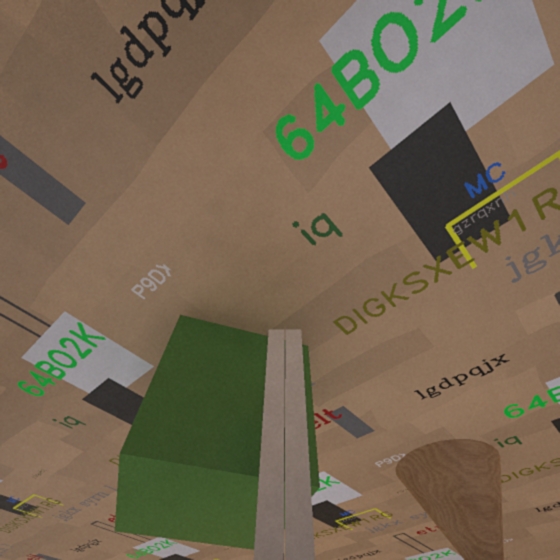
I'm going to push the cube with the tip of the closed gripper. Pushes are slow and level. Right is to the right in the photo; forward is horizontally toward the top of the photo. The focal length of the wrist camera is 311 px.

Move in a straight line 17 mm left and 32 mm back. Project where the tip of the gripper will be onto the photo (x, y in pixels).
(237, 403)

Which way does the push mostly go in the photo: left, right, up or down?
down

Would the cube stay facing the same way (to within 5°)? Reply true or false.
true
